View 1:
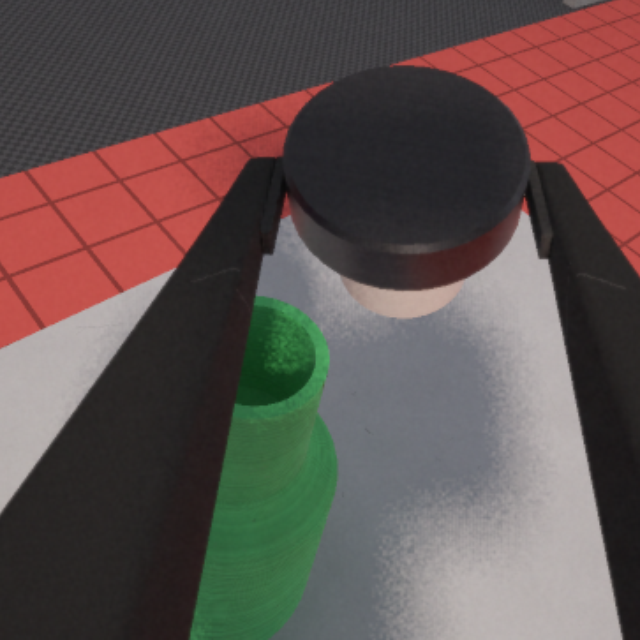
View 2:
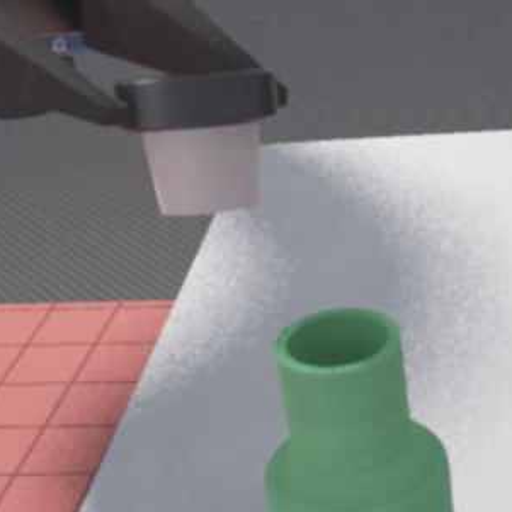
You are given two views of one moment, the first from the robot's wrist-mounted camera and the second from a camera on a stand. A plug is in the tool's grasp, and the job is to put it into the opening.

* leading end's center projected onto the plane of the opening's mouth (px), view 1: [357, 406]
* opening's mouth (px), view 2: [337, 339]
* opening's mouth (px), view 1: [253, 352]
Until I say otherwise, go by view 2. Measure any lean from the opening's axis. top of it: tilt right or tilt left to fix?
left
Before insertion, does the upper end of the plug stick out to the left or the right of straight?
right
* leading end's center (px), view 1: [403, 260]
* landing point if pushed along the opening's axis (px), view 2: [241, 361]
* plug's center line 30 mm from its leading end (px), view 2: [196, 95]
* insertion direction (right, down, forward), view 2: [0.08, 0.82, 0.56]
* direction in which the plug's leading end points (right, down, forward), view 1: [-0.01, 0.64, 0.77]
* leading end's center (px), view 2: [210, 208]
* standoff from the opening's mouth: 49.1 mm
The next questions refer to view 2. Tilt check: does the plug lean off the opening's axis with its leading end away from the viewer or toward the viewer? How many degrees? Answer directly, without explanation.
toward, 17.5°
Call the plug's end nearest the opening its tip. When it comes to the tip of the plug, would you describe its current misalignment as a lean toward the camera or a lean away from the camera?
Toward
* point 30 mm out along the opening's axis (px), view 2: [323, 249]
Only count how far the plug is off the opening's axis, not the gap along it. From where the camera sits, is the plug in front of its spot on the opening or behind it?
in front
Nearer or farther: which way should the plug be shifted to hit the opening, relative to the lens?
Farther
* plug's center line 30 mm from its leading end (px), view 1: [406, 166]
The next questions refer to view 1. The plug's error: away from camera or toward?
Toward the camera.
